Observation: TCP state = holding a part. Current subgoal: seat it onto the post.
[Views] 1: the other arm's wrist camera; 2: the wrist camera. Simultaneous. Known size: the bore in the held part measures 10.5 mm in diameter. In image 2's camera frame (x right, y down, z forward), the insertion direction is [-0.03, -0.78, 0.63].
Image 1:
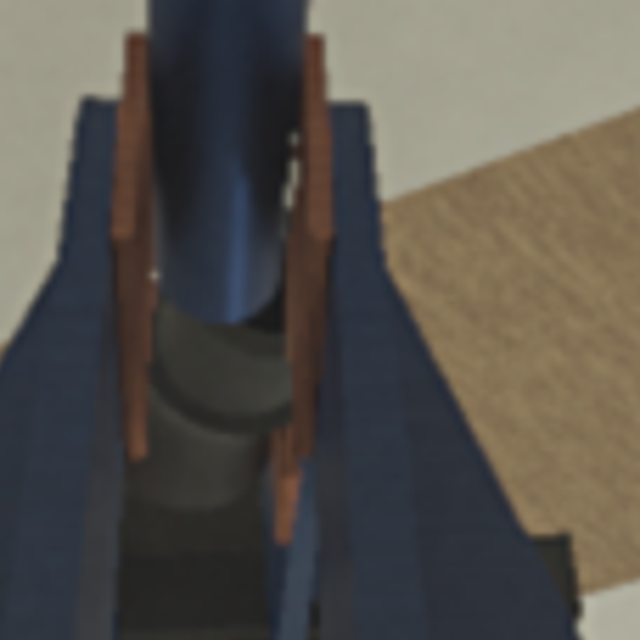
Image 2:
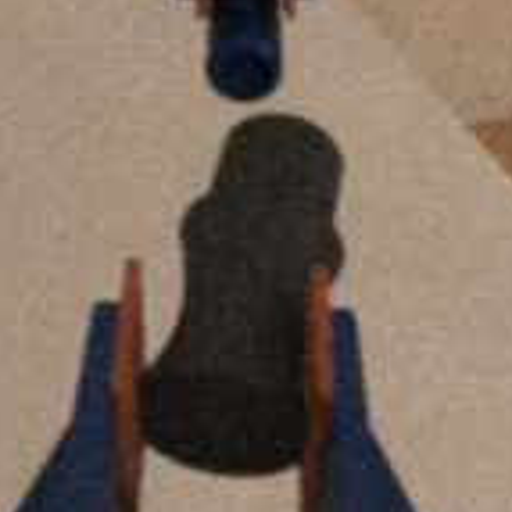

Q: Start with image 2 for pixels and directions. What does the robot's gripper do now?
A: Tilt the part's tail end 10° right and 3° closer to the camera, pivoting on its leading end. Move the part 5 mm left and 5 mm closer to the camera. Then slide it straight on.
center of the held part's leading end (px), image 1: (272, 276)
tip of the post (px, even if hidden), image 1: (217, 274)
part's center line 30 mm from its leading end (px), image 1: (205, 393)
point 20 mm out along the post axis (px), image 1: (213, 376)
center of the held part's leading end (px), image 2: (283, 160)
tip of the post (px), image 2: (243, 76)
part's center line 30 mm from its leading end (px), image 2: (236, 353)
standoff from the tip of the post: 10 mm
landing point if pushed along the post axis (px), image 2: (281, 109)
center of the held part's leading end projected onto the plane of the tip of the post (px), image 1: (278, 220)
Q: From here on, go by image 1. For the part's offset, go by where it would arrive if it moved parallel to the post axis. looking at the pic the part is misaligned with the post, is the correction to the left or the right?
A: to the left
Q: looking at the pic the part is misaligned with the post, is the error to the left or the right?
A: to the right
